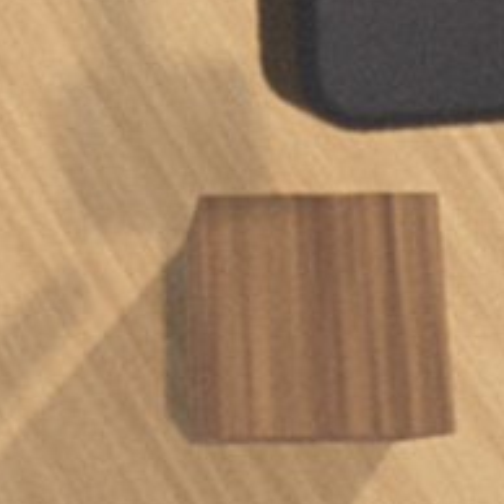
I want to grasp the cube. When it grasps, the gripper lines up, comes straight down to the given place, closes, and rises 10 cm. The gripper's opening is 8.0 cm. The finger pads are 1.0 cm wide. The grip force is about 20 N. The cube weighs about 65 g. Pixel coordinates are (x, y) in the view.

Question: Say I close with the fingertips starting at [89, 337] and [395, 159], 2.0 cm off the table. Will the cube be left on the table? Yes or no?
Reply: Yes
